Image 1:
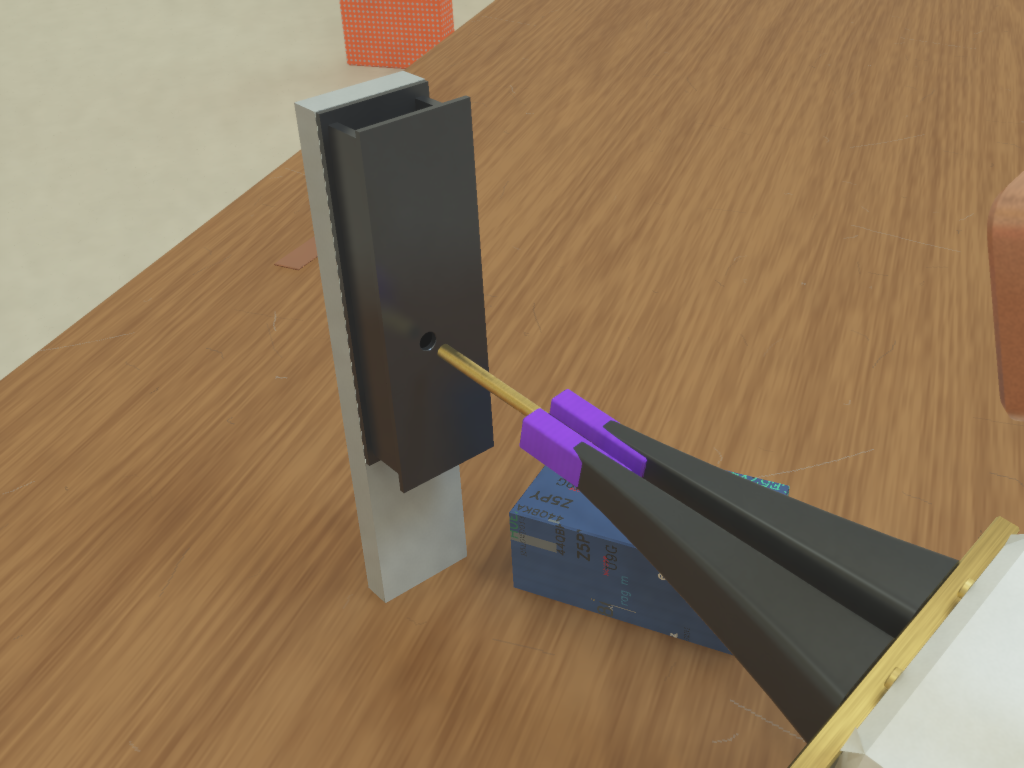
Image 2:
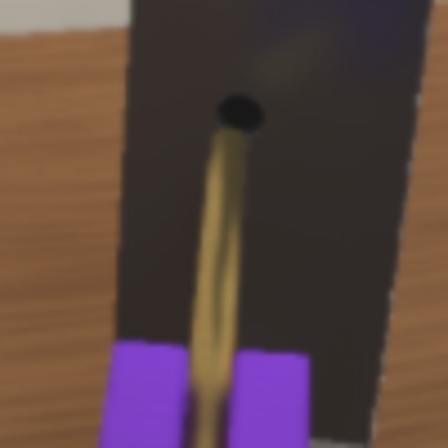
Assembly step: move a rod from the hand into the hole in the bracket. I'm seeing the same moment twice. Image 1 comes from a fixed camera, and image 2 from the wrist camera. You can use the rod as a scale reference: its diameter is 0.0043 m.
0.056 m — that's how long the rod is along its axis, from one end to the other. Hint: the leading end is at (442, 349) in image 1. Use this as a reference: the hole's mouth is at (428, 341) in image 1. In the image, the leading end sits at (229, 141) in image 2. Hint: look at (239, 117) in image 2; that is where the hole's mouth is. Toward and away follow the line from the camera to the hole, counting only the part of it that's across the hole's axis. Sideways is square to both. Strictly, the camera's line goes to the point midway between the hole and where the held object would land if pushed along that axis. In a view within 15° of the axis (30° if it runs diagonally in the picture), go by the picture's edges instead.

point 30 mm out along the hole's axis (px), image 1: (493, 382)
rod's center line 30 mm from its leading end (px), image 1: (520, 403)
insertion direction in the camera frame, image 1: [-0.64, -0.40, 0.66]
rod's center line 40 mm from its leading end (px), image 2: (208, 400)
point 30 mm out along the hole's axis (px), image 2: (189, 243)
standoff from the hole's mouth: 6.8 mm
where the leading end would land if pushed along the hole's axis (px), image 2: (239, 116)
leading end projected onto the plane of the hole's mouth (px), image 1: (428, 341)
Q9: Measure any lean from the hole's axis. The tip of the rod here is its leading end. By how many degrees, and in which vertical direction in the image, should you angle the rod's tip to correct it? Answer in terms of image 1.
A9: 1.9° down
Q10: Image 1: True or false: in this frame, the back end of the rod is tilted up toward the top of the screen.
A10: False
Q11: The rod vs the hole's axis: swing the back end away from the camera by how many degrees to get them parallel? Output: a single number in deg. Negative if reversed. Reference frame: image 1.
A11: -13.8
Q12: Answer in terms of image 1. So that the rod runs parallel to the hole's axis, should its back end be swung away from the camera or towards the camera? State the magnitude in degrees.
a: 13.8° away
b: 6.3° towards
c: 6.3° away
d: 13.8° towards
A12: d
